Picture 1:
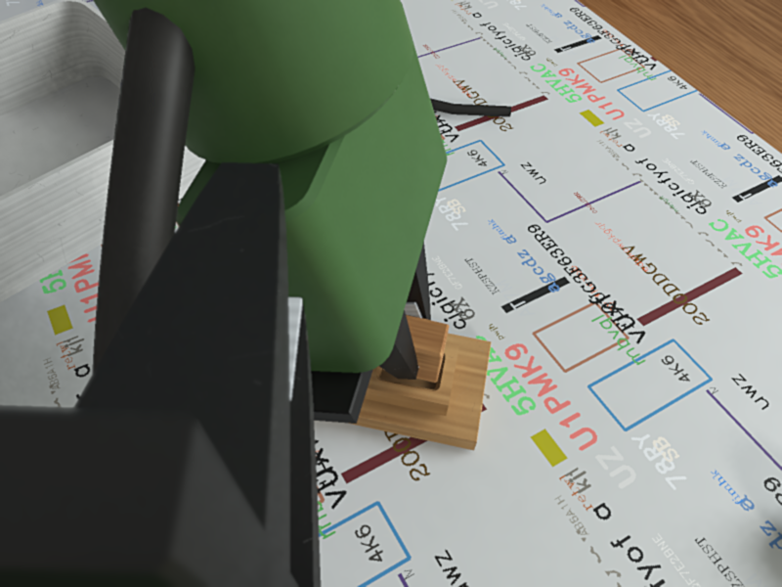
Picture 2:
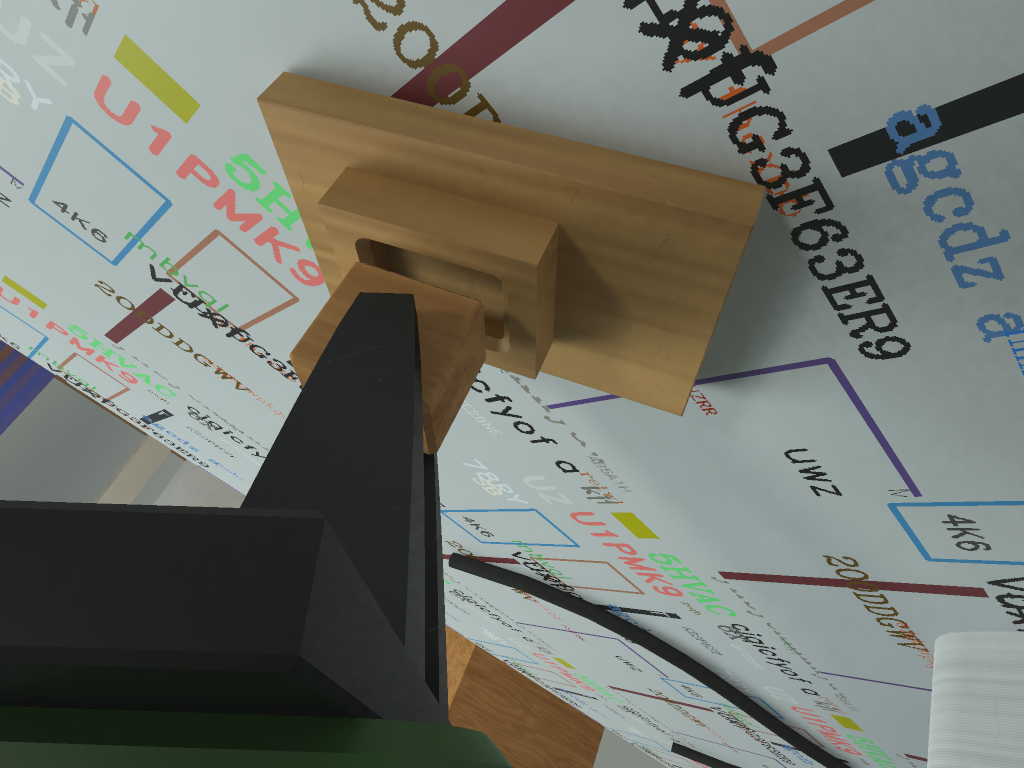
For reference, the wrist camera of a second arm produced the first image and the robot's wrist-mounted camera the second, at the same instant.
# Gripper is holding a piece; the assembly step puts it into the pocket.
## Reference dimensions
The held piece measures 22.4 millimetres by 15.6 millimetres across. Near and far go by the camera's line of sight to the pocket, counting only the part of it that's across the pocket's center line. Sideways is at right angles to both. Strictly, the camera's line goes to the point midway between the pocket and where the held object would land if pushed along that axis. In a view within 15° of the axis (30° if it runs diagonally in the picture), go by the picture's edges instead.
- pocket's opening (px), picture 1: [410, 365]
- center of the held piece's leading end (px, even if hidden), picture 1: [413, 361]
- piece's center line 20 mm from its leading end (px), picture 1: [417, 334]
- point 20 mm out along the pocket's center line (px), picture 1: [414, 338]
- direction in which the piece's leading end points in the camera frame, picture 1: [-0.04, 0.60, 0.80]
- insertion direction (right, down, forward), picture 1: [-0.04, 0.60, 0.80]
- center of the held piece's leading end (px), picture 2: [424, 308]
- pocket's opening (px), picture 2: [434, 298]
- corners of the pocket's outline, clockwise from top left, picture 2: [362, 244], [497, 283], [501, 348], [381, 310]
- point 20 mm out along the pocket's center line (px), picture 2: [377, 393]
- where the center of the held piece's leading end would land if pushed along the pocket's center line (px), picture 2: [430, 299]
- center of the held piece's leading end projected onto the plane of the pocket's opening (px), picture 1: [413, 364]
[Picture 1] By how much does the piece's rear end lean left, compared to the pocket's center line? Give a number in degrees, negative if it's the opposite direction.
0
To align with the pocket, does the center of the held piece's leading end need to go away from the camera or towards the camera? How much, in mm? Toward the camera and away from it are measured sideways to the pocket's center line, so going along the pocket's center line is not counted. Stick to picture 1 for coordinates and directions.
towards, 1 mm
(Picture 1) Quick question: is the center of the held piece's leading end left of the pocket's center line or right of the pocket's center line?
right
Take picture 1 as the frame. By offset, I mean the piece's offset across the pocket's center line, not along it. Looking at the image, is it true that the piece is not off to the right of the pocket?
No
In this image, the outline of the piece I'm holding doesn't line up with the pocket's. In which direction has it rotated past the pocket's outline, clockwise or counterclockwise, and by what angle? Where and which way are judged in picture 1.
Clockwise, 2°.
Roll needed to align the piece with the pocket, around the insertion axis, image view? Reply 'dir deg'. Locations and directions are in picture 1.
ccw 2
